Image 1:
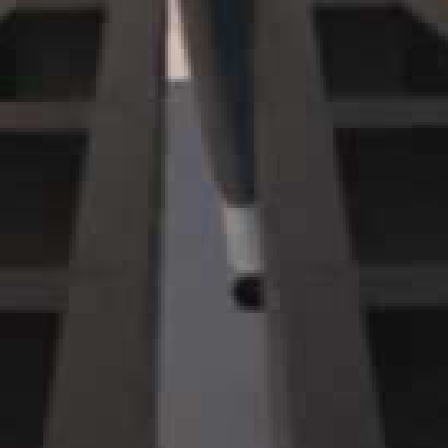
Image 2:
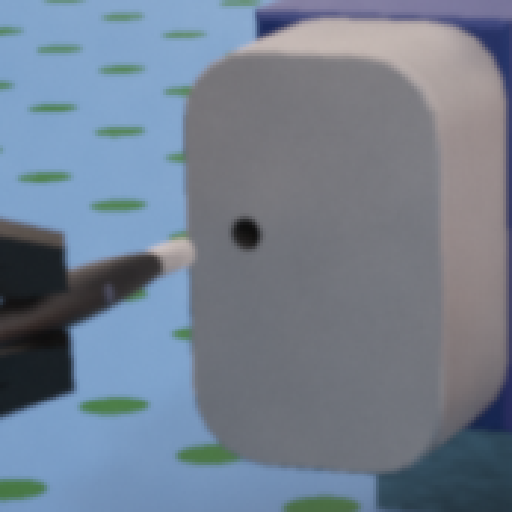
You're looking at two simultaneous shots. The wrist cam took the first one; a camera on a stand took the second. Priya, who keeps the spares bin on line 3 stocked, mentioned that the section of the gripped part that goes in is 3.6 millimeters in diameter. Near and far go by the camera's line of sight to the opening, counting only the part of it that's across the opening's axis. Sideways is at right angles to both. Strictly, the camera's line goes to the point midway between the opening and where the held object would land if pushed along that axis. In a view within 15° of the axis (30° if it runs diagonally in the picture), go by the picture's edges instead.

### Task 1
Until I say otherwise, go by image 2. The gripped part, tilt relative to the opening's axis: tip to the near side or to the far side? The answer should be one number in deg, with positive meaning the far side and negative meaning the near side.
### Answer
+1

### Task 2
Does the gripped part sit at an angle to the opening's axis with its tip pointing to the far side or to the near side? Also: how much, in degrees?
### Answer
far side, 1°

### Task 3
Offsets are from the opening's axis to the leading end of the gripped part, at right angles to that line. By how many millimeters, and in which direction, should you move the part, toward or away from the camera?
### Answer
3.1 mm toward the camera

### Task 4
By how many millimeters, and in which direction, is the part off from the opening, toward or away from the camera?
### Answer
3.1 mm away from the camera

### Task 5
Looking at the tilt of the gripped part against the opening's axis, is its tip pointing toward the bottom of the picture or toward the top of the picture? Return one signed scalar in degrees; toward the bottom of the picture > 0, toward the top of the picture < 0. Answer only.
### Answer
+3

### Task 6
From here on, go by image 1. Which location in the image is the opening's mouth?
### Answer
(252, 292)

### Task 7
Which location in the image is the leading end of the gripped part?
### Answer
(250, 255)

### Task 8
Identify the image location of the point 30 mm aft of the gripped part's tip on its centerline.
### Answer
(219, 33)

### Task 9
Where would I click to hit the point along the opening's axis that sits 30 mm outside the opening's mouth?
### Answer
(242, 84)

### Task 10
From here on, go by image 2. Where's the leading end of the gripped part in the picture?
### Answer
(182, 252)

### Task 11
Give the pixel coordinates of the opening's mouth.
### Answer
(246, 233)

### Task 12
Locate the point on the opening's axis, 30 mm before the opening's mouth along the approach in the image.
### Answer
(142, 290)

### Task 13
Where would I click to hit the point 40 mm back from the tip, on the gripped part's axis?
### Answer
(32, 313)

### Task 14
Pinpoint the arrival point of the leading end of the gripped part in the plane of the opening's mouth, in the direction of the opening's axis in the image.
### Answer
(219, 232)

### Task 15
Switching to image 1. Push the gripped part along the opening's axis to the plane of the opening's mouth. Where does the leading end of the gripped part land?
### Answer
(254, 327)
